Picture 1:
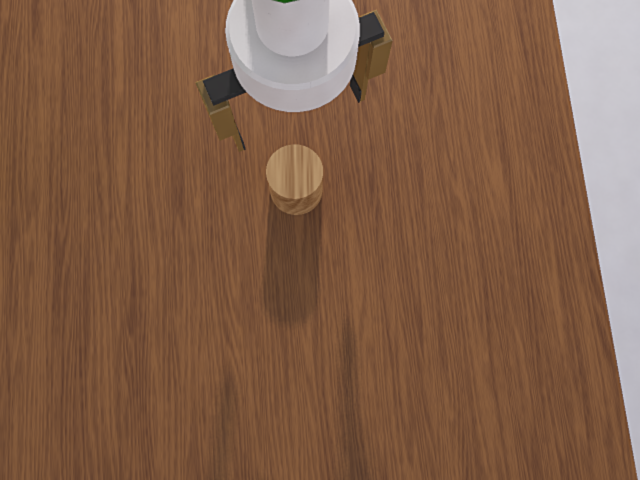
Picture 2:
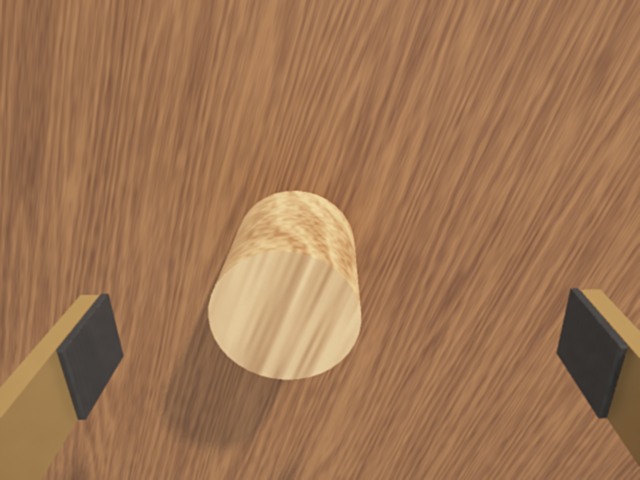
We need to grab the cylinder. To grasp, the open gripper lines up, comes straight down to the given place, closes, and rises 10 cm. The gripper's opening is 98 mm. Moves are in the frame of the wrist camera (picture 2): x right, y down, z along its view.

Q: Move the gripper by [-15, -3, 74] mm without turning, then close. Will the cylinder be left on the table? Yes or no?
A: No
